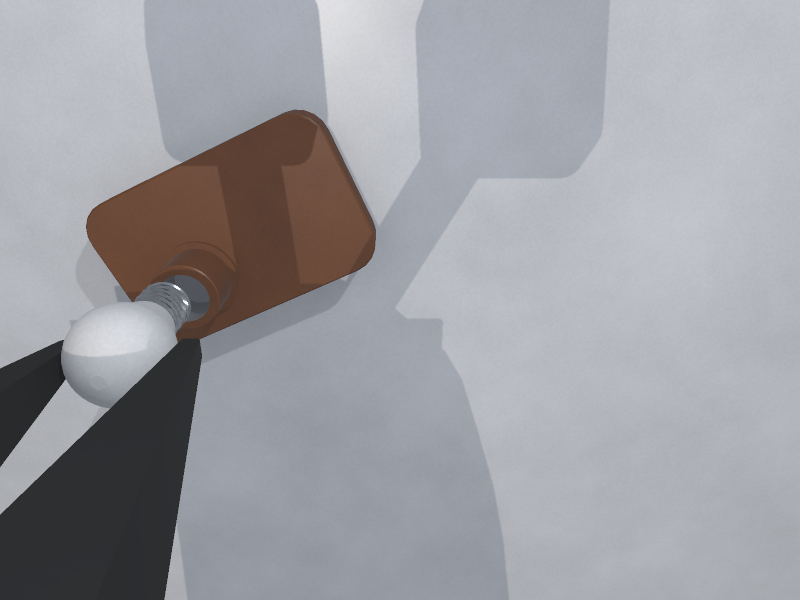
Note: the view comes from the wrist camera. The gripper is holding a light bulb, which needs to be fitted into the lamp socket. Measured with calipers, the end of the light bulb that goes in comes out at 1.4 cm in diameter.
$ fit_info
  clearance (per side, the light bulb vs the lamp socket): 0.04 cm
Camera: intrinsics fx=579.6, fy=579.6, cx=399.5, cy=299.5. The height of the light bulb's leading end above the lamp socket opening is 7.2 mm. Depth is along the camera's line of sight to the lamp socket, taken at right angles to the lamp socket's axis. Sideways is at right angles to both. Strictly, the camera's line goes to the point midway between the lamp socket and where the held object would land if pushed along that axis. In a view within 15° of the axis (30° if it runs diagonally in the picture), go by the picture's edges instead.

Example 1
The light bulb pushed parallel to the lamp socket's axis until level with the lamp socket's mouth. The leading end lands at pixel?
(175, 293)

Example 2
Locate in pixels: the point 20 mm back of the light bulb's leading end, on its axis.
(138, 336)

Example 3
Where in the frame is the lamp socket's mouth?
(184, 298)

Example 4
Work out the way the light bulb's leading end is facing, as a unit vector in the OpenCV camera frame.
[-0.01, -0.40, 0.92]

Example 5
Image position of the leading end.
(167, 303)
